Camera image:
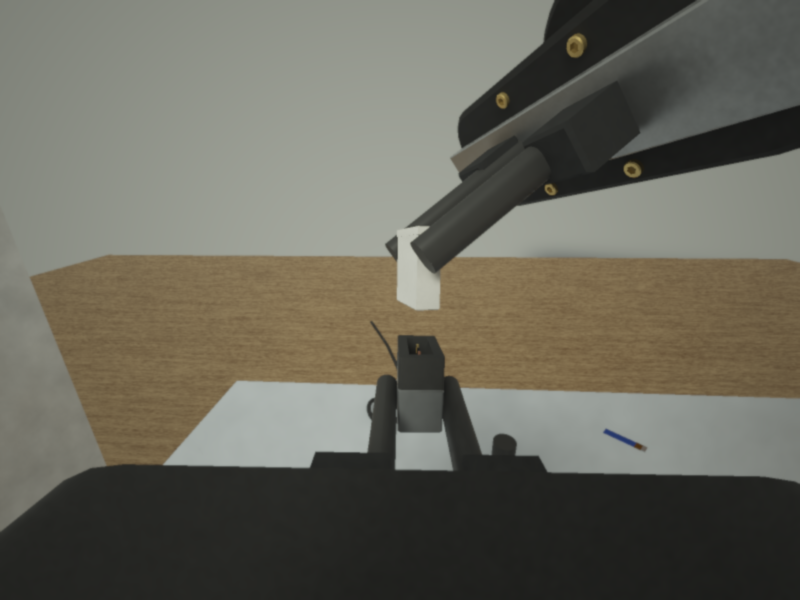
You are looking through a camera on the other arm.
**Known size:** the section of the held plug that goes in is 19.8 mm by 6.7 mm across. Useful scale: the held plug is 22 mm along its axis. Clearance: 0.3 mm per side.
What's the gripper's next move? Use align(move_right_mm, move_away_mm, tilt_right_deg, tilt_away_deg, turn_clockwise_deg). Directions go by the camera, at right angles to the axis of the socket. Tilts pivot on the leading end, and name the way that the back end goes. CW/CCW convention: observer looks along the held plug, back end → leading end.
align(1.1, 8.7, 0, 0, 14)
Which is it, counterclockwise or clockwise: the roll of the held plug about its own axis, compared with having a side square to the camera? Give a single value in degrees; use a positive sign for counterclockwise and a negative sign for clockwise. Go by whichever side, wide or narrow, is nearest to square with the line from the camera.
18.3
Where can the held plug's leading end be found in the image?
(416, 304)
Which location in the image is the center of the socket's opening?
(418, 345)
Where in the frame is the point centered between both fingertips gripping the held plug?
(406, 256)
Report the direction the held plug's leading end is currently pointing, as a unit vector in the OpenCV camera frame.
[-0.02, 0.99, 0.14]
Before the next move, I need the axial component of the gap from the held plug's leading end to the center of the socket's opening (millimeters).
15 mm
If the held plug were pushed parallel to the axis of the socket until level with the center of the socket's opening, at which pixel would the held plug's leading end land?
(415, 352)
